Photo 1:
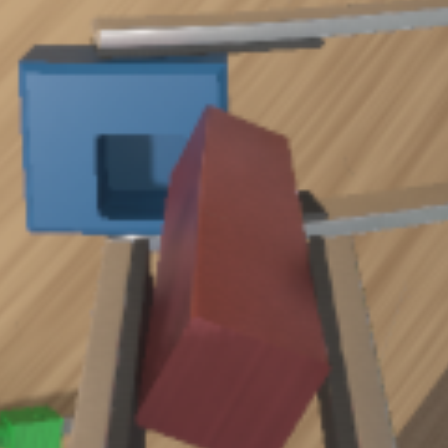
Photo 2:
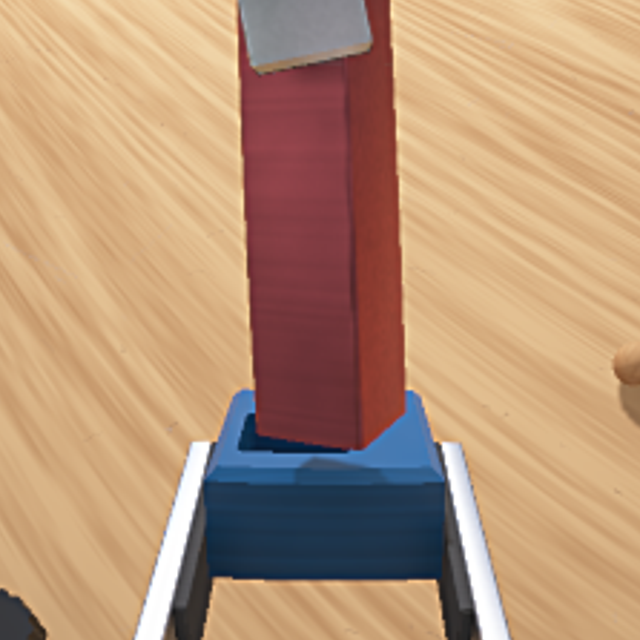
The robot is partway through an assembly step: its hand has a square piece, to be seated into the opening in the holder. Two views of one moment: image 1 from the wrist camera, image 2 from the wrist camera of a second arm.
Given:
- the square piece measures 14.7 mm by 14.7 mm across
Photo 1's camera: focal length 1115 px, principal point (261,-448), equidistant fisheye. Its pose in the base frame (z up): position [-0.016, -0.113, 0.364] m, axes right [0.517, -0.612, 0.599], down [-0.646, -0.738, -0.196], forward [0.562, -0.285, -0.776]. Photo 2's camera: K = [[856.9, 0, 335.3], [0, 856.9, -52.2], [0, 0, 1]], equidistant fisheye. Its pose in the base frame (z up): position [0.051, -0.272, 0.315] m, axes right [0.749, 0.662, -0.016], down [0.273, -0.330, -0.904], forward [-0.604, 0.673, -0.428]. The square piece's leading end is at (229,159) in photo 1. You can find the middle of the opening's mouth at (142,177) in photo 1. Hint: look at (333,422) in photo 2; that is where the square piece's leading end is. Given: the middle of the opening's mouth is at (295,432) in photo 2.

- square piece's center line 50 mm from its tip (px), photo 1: (230,291)
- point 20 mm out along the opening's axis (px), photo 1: (133,216)
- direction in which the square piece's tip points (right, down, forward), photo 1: [-0.03, 0.20, 0.98]
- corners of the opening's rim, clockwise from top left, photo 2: (247,412), (348,414), (350,453), (235,451)
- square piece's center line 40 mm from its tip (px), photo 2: (320,118)
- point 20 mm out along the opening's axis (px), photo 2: (294,305)
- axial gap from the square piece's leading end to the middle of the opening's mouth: 7.5 mm
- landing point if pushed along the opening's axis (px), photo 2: (333,473)
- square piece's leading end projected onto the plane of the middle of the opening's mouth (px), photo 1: (229,146)
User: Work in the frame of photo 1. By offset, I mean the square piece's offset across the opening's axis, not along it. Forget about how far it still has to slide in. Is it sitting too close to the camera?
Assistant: Yes
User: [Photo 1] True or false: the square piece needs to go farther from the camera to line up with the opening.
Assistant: True
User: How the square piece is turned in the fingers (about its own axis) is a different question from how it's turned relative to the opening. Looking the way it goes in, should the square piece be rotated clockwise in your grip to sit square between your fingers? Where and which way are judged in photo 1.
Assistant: No
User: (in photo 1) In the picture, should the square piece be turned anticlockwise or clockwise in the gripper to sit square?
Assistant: anticlockwise
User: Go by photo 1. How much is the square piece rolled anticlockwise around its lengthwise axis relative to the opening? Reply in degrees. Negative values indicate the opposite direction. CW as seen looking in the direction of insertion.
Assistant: -26
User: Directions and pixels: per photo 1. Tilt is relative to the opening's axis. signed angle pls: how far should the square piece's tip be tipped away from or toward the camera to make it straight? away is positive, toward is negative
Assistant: +2°
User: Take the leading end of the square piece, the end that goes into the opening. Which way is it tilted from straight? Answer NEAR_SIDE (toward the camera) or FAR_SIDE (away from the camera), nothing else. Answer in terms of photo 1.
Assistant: NEAR_SIDE
